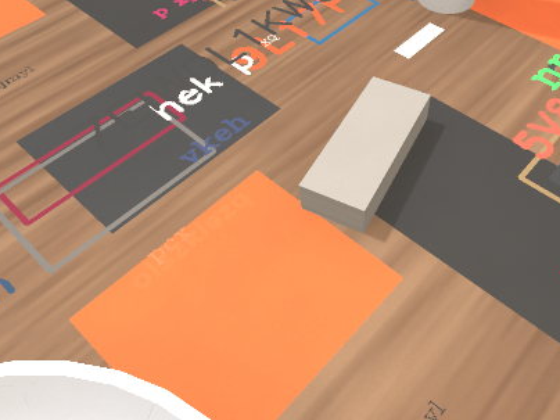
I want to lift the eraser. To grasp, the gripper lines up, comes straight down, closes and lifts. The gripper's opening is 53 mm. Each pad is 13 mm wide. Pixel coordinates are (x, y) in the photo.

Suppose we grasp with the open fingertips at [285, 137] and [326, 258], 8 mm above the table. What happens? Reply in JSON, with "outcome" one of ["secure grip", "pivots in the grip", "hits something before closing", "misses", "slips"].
{"outcome": "slips"}
